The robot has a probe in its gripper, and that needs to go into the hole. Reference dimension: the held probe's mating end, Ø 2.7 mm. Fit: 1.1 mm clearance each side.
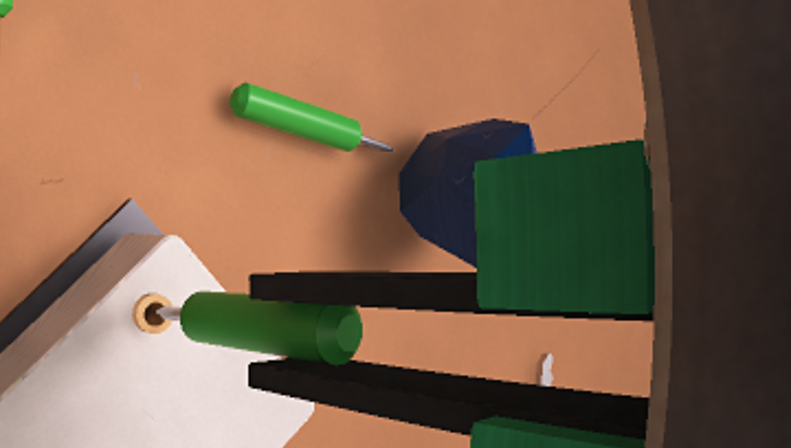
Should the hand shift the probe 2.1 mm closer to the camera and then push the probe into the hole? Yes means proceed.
No. That move goes the wrong way. Tilt the probe's back end 6° down in the image and 8° closer to the camera, pivoting on its leading end. Move the probe 2.1 mm farther from the camera. Then guide it straight in.

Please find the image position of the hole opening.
[155, 314]

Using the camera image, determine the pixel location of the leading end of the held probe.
[156, 311]

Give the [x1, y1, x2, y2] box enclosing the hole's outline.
[144, 302, 166, 326]

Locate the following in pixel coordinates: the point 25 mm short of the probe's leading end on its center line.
[233, 320]

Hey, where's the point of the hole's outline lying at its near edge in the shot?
[144, 310]

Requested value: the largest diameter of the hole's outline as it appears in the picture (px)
25

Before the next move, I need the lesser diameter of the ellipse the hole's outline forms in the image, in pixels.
22

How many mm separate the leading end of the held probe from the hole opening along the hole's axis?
5.2 mm

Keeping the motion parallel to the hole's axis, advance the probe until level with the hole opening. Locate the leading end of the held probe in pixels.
[147, 308]
